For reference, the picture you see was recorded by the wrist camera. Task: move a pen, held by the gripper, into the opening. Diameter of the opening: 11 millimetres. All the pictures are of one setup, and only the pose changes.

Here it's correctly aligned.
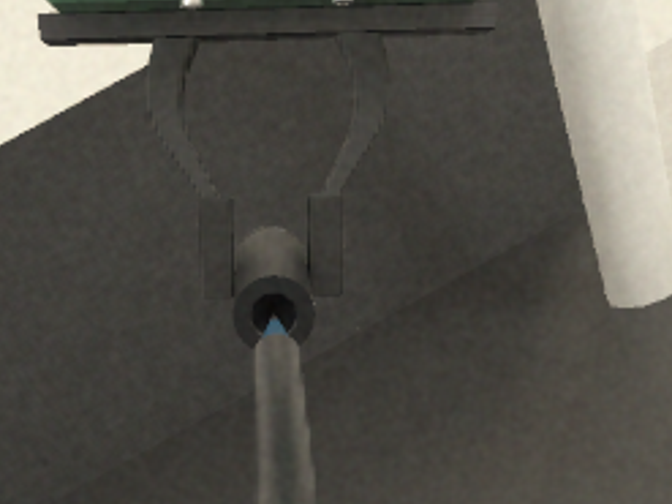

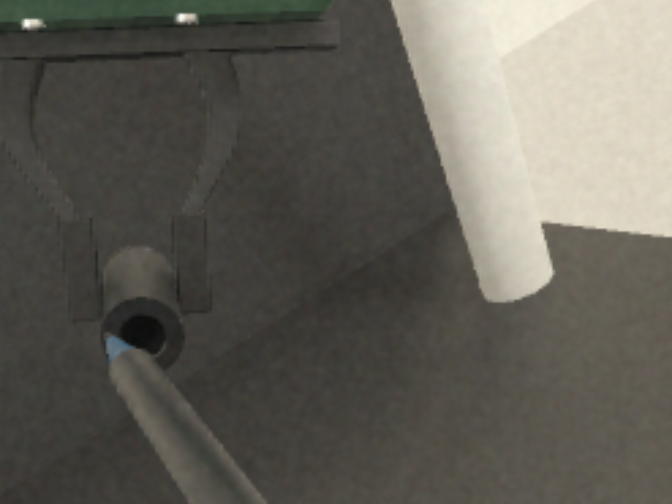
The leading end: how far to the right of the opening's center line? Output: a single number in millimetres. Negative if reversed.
-9
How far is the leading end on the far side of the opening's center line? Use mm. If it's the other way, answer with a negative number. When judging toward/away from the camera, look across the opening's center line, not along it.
-2
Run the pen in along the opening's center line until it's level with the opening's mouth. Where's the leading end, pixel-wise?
(106, 330)

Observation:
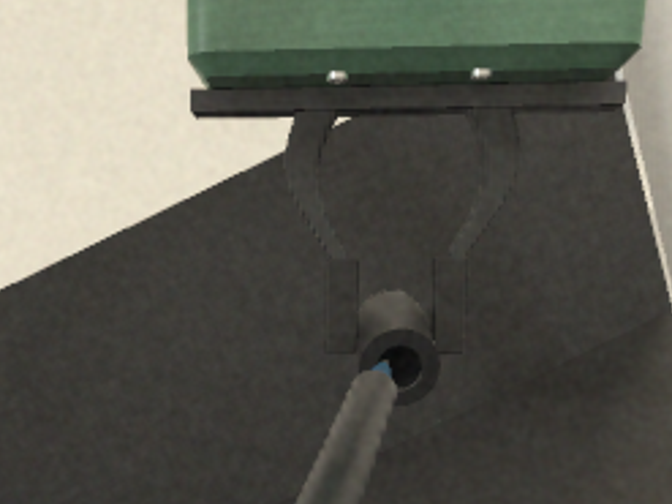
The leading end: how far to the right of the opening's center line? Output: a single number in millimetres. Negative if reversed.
-3
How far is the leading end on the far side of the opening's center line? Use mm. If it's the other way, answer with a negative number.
-3
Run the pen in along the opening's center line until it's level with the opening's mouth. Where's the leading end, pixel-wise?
(385, 359)
